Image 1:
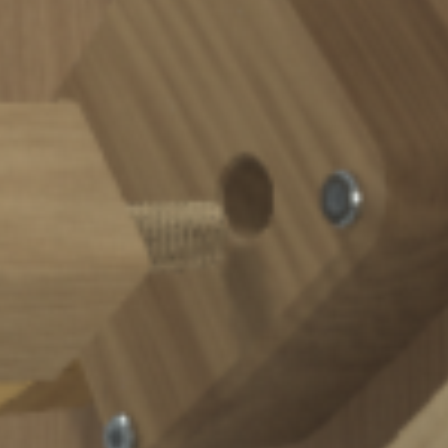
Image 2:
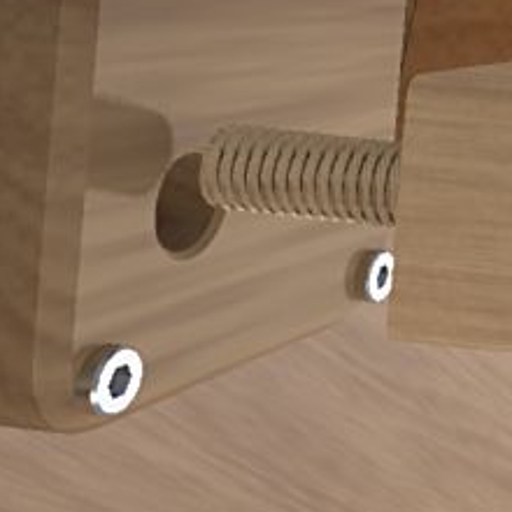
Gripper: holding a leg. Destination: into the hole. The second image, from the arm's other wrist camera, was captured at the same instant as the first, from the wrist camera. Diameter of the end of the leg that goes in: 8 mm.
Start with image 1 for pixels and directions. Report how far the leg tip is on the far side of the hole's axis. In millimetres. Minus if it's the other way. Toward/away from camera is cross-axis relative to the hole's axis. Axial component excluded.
+2.3

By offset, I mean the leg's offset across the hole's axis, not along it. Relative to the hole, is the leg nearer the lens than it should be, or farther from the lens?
Farther

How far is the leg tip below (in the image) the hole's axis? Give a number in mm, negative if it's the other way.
+3.9

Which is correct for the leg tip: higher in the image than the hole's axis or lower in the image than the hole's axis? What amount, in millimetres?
lower, 3.9 mm
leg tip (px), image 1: (209, 234)
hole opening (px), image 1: (244, 199)
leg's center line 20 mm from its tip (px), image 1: (79, 241)
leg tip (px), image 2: (224, 165)
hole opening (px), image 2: (193, 202)
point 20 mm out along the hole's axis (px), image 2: (402, 225)
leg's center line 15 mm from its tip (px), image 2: (383, 182)
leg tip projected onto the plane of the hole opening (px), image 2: (184, 161)
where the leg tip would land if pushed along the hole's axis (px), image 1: (232, 233)

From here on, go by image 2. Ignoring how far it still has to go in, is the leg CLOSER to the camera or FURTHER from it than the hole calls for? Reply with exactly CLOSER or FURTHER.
CLOSER

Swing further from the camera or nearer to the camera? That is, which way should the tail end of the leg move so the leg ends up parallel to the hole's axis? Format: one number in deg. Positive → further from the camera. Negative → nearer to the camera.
0
